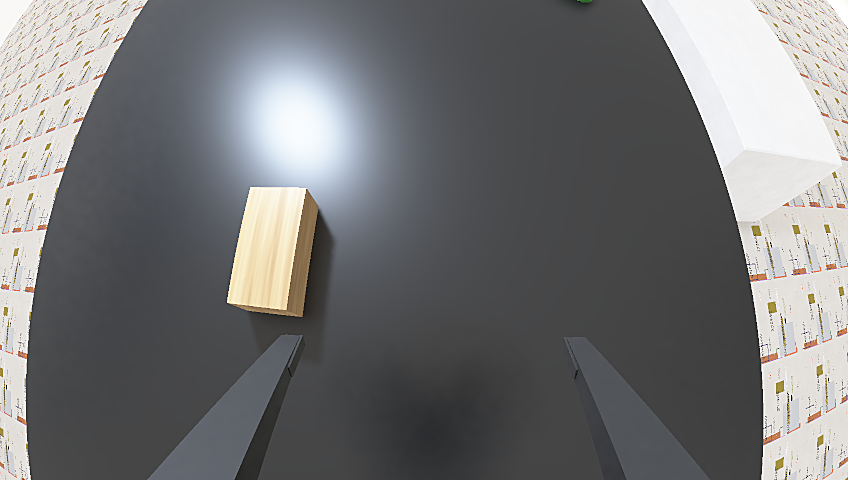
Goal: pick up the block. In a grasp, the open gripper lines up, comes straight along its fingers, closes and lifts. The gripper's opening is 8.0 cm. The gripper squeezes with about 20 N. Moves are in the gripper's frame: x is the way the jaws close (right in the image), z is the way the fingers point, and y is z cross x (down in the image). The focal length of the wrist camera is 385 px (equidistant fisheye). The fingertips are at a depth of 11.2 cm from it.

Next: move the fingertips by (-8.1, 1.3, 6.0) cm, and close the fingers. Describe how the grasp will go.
It's held firmly, and lifts cleanly.

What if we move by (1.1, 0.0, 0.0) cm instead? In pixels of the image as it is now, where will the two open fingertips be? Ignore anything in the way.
(338, 341) and (594, 339)

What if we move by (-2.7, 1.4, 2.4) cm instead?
(264, 323) and (469, 330)

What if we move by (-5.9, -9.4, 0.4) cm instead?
(102, 56) and (350, 1)

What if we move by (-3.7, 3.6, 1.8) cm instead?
(251, 368) and (440, 380)

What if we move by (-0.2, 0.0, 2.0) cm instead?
(315, 302) and (542, 304)

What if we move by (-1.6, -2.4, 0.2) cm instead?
(245, 270) and (522, 273)

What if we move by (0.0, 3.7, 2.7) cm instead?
(337, 365) and (528, 366)

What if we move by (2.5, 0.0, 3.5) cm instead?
(394, 281) and (596, 280)
